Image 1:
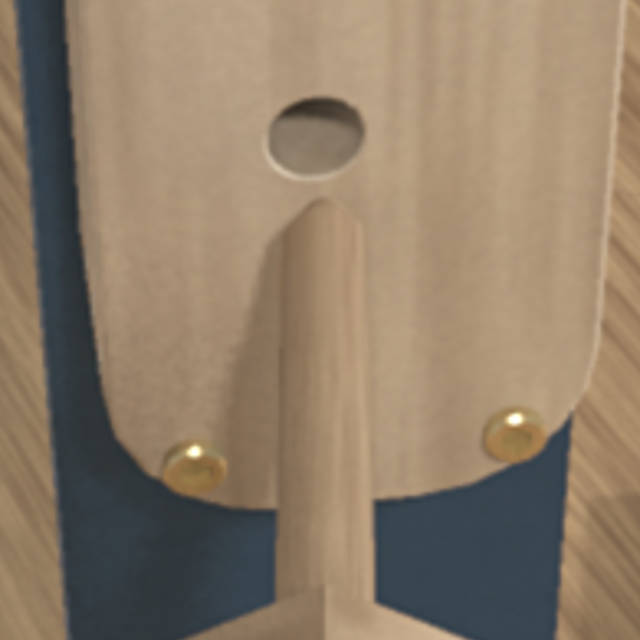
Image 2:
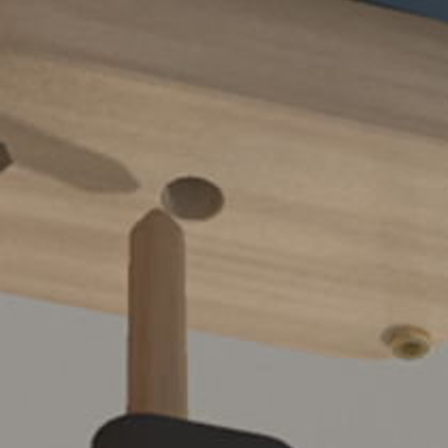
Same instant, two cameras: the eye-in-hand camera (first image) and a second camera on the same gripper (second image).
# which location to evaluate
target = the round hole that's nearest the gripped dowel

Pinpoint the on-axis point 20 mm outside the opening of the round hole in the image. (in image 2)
(185,367)
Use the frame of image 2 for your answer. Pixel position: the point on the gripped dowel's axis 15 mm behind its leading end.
(157,325)
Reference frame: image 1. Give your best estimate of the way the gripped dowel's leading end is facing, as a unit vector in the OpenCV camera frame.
[0.00, -0.66, 0.75]
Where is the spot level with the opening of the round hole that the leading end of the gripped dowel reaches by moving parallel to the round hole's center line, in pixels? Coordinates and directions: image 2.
(157,194)
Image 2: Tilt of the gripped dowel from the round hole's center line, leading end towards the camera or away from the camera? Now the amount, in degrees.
8° away
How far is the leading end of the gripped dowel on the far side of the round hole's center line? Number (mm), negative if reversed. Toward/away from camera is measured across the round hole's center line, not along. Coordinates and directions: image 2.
-0.7
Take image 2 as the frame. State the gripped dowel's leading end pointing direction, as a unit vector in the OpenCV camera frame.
[0.00, -0.66, 0.75]
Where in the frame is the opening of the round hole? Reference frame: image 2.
(190,200)
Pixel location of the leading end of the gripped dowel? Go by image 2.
(156,217)
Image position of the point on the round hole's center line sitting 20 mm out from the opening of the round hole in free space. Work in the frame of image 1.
(369,356)
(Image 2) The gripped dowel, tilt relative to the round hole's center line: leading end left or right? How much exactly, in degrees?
2° left
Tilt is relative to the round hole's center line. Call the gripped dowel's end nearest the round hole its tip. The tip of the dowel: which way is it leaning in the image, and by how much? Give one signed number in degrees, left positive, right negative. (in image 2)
2°
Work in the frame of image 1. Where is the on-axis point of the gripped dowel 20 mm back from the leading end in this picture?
(324,438)
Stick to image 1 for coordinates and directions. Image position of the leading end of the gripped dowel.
(324,210)
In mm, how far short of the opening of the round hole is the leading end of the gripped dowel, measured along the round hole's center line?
2.9 mm
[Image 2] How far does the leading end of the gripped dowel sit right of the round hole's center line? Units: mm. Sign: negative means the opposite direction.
-3.1
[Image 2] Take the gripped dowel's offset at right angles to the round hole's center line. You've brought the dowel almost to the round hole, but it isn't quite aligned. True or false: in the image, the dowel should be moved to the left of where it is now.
False
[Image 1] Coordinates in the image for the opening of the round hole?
(316,139)
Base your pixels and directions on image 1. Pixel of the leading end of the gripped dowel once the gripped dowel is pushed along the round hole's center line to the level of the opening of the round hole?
(317,180)
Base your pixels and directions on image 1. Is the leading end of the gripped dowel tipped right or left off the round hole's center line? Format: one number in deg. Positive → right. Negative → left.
8
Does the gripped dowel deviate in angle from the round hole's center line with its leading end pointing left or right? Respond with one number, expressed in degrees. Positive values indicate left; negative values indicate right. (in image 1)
-8
